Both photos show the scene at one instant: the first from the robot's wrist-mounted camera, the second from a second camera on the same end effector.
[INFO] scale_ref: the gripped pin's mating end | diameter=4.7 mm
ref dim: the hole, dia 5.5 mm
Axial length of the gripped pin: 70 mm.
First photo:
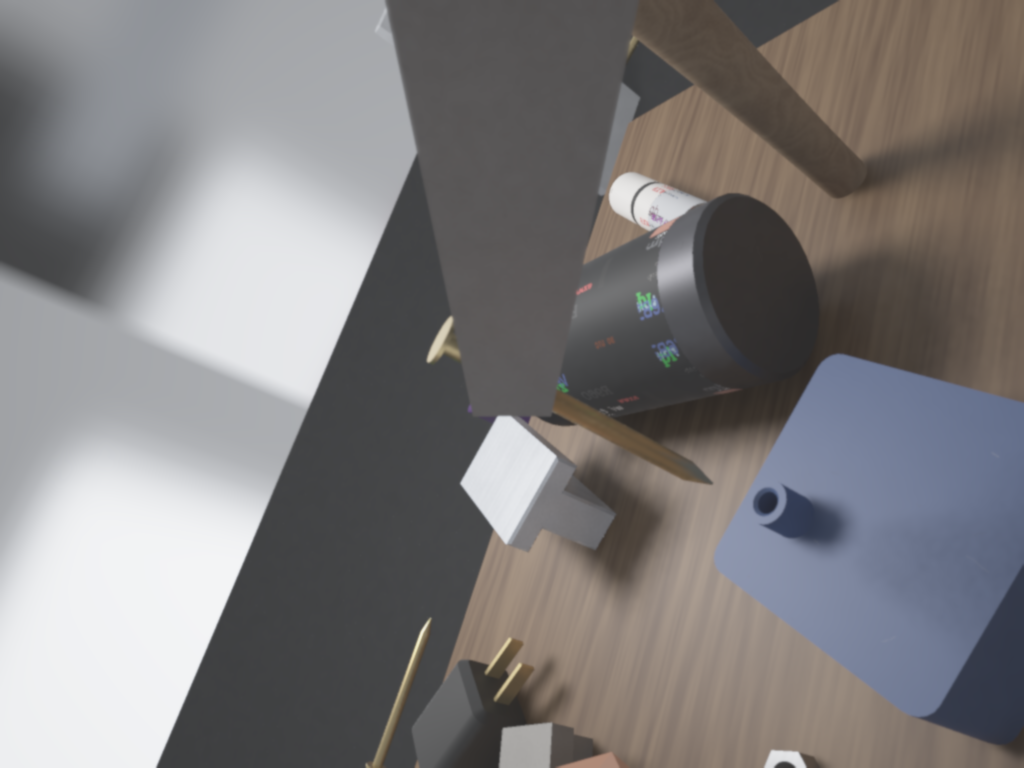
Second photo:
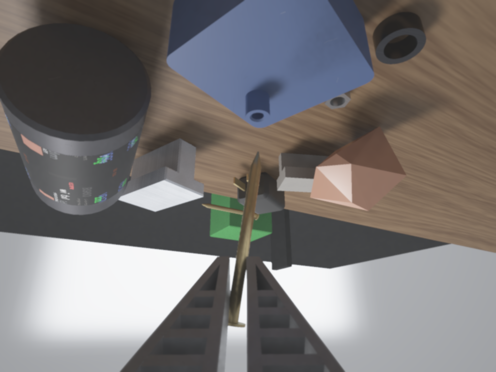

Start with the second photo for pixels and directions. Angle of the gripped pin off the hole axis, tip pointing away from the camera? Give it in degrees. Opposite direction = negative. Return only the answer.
-7
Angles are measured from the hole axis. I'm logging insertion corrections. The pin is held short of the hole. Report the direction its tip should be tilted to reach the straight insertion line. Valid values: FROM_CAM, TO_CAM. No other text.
FROM_CAM
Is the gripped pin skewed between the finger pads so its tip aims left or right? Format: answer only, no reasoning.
right
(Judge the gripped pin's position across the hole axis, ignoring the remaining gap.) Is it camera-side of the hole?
No.
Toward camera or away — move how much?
2.6 mm toward the camera.
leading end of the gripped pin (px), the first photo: (712, 483)
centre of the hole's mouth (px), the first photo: (765, 501)
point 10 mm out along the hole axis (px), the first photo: (738, 487)
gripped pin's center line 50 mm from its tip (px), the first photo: (524, 383)
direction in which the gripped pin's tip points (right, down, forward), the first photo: [0.85, 0.45, 0.27]
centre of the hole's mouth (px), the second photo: (257, 117)
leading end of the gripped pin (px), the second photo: (258, 151)
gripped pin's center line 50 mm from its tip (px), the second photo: (239, 270)
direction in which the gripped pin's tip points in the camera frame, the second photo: [0.15, -0.95, 0.28]
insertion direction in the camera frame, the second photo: [-0.01, -0.92, 0.40]
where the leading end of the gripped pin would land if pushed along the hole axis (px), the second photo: (257, 120)
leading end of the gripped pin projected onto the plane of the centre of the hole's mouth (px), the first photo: (756, 506)
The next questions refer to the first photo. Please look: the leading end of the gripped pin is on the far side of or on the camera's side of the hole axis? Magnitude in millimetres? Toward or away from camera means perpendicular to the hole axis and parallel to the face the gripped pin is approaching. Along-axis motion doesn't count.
far side, 1.7 mm
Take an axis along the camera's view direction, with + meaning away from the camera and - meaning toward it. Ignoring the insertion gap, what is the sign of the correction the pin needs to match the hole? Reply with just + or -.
-
